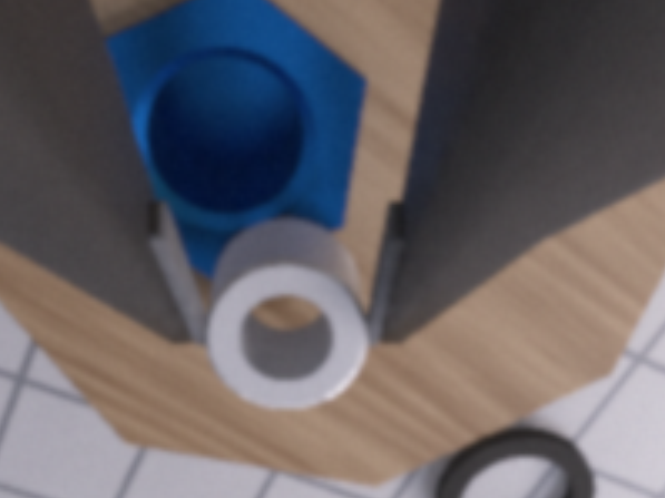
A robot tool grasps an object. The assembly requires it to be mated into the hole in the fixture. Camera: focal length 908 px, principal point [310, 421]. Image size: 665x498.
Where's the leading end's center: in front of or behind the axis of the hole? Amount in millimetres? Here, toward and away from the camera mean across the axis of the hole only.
22.1 mm behind
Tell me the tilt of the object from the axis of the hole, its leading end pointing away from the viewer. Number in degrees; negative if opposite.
5
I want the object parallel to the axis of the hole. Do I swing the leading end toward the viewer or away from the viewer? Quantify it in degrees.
5 degrees toward
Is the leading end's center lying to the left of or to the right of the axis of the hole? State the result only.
Right
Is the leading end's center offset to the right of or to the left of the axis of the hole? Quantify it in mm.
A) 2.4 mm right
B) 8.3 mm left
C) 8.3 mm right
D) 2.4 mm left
C
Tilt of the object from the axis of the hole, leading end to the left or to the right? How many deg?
2 degrees right
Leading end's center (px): [286, 290]
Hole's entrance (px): [225, 143]
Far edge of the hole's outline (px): [229, 218]
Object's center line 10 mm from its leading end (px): [286, 315]
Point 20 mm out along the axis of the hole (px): [223, 194]
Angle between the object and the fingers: 41 degrees
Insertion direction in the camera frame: [-0.06, -0.57, 0.82]
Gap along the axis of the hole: 3.1 mm
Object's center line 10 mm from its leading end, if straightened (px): [289, 321]
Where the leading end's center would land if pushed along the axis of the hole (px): [285, 281]
